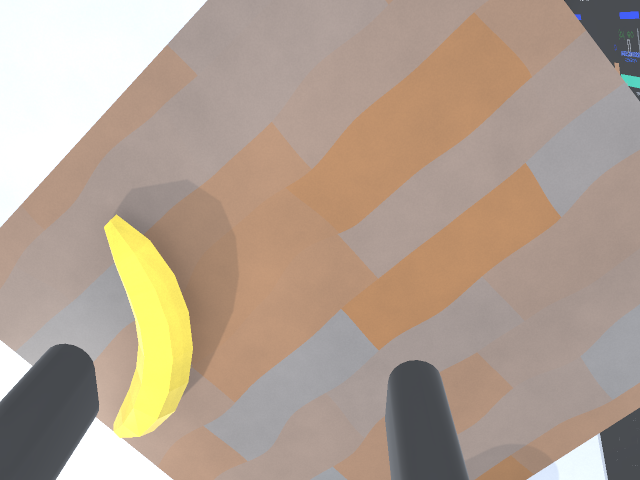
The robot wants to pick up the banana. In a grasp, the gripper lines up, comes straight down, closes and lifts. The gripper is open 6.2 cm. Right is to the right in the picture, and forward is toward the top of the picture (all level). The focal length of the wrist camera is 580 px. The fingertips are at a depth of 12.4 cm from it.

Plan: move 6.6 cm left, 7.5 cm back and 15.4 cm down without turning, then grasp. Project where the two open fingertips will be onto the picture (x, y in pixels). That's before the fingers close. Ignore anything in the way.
(110, 333) and (230, 338)

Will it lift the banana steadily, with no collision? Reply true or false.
true

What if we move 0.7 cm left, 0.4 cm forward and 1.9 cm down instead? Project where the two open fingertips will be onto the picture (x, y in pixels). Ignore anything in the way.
(95, 327) and (351, 339)

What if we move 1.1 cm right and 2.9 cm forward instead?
(132, 260) and (449, 273)
